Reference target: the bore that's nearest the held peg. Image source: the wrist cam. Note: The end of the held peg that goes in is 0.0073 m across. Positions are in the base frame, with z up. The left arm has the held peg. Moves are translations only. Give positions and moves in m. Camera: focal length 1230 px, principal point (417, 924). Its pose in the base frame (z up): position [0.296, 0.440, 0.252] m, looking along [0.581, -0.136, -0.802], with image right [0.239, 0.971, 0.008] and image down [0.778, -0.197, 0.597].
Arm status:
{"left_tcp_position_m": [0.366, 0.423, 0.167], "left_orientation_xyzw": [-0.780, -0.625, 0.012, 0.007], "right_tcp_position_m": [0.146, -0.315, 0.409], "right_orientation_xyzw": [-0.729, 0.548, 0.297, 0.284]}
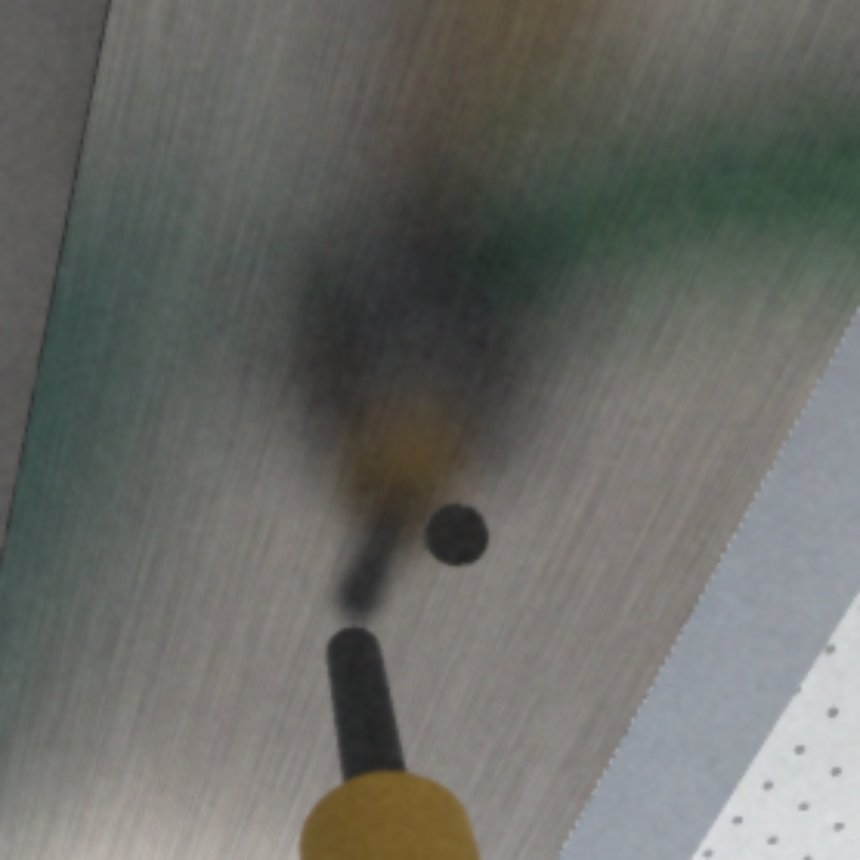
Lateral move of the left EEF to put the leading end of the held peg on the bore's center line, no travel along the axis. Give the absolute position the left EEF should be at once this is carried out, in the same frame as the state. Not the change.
[0.357, 0.439, 0.167]
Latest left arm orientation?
[-0.780, -0.625, 0.012, 0.007]
